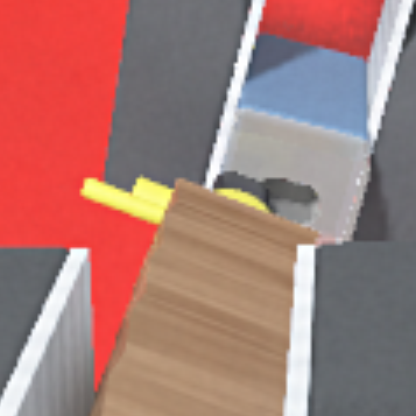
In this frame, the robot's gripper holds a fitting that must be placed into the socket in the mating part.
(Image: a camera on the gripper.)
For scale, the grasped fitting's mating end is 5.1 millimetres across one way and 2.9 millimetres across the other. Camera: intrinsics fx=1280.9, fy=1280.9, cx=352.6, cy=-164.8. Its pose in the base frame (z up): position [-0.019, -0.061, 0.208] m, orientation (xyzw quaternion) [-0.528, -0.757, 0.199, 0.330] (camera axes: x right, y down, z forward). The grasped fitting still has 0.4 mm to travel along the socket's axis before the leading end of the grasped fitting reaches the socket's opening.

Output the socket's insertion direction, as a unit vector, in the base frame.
[-0.79, 0.00, -0.61]
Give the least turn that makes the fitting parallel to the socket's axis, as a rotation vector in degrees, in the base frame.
[0, 1, 0]
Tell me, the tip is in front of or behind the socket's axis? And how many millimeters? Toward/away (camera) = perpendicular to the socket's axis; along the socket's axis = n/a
0.5 mm in front
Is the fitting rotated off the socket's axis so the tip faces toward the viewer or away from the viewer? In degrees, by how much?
1 deg away
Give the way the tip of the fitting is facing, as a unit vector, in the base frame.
[-0.78, 0.00, -0.63]
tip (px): (241, 190)
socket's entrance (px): (286, 201)
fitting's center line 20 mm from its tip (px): (218, 297)
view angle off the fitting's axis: 22 deg
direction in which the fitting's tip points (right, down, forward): [0.00, -0.11, 0.99]
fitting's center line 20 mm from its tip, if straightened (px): (216, 303)
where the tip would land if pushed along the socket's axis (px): (241, 188)
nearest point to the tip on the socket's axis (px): (286, 203)
